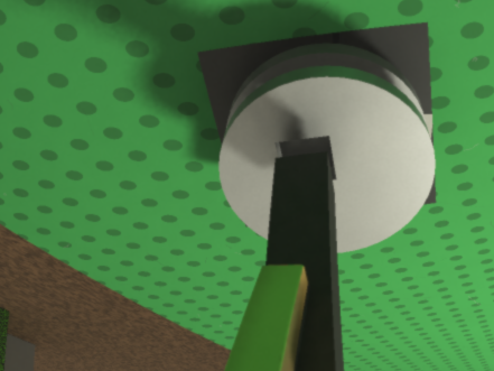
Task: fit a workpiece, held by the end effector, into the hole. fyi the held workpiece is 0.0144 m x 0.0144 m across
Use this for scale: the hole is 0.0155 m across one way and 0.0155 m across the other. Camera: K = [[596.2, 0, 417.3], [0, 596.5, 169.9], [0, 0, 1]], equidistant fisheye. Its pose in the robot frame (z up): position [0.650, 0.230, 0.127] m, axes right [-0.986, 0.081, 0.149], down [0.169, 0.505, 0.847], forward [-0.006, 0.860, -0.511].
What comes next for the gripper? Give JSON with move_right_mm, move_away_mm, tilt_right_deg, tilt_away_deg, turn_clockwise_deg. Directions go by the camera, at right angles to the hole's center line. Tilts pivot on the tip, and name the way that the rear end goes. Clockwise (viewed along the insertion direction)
{"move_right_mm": 0.1, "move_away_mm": -0.2, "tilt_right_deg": 0, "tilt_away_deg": 0, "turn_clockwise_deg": 0}
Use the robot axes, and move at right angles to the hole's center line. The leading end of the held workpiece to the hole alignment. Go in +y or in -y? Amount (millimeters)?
-y, 0.2 mm
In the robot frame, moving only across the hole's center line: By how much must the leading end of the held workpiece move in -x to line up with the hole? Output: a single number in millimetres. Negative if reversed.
0.2
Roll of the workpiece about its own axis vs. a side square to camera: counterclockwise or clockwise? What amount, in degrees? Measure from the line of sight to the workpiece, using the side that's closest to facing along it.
counterclockwise, 11°
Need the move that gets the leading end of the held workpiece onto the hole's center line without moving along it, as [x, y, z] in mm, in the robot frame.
[-0.2, -0.2, -0.1]
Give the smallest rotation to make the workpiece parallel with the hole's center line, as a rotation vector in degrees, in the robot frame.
[0, 0, 0]
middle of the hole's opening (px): [306, 161]
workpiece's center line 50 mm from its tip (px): [303, 315]
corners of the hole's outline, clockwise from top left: [274, 142], [329, 135], [336, 179], [284, 186]
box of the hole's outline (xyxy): [274, 135, 336, 186]
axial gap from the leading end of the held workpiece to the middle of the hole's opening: 6.5 mm
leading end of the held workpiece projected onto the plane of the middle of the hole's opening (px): [305, 162]
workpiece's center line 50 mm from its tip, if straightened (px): [304, 315]
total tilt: 0°
